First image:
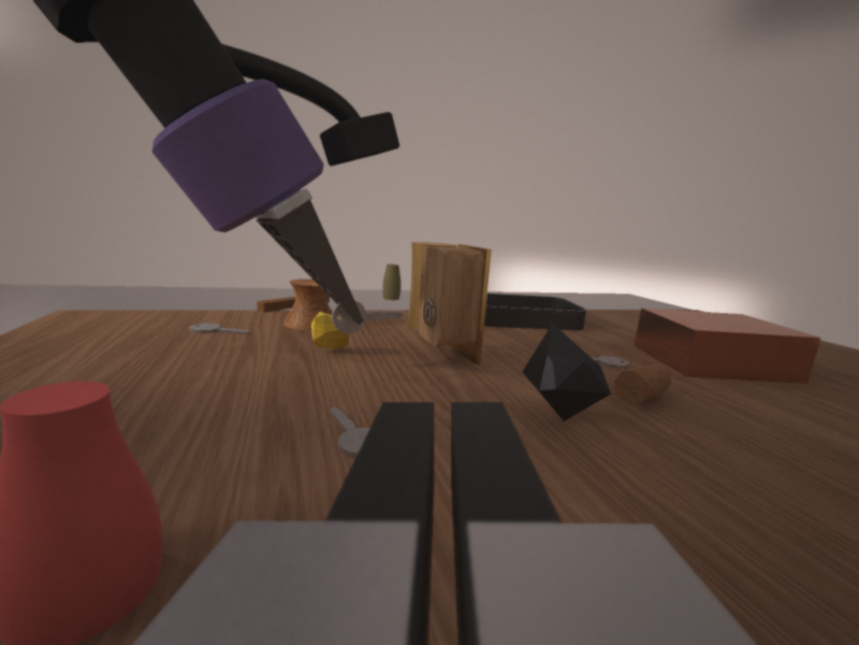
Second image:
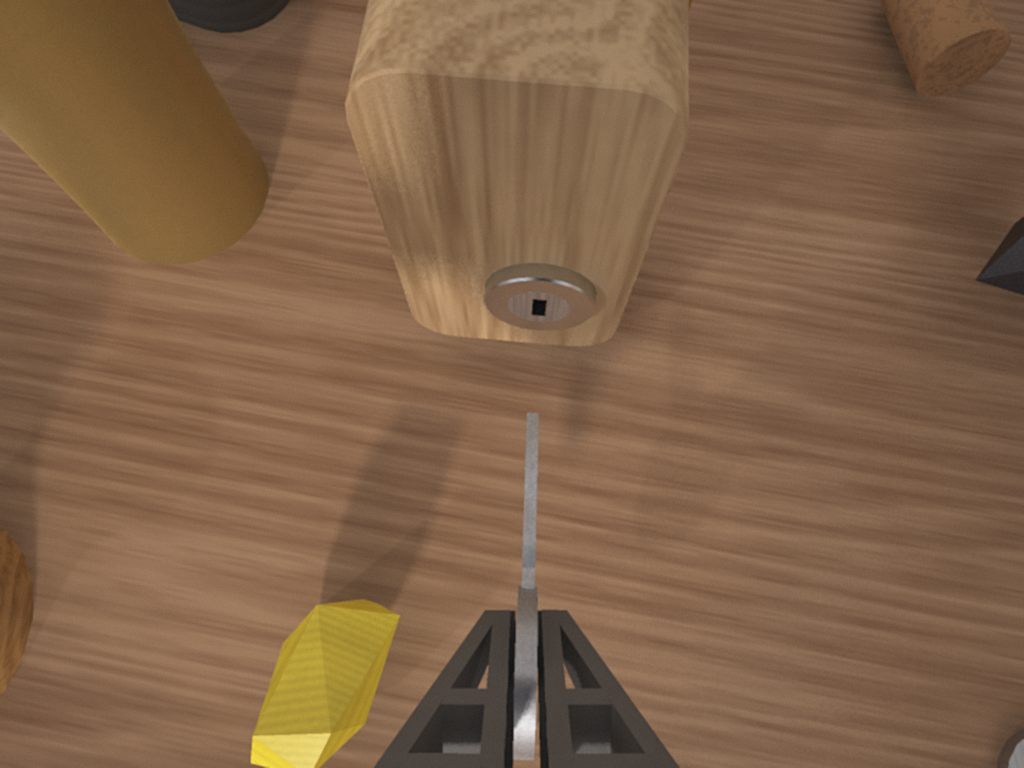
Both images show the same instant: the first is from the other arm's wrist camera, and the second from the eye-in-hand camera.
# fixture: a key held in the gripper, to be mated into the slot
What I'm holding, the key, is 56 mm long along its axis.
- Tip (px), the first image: [402, 314]
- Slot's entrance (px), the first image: [427, 313]
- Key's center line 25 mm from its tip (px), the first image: [372, 315]
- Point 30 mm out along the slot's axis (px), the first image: [392, 314]
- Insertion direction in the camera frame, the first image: [0.92, -0.03, 0.40]
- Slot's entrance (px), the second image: [539, 307]
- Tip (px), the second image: [532, 414]
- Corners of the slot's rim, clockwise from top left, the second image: [532, 298], [547, 299], [545, 316], [531, 314]
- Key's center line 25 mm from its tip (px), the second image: [529, 552]
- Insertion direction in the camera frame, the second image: [0.09, -0.94, 0.33]
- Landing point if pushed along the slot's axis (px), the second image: [541, 307]
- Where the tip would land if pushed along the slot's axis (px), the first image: [428, 313]

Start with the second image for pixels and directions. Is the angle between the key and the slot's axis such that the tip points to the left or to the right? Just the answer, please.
Left

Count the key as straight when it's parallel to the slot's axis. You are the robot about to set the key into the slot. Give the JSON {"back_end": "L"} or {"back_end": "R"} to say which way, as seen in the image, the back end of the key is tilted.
{"back_end": "R"}

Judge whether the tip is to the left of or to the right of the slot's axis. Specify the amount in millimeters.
1 mm right

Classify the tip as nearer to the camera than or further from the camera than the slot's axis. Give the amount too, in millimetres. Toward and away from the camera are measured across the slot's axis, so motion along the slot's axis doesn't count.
0 mm
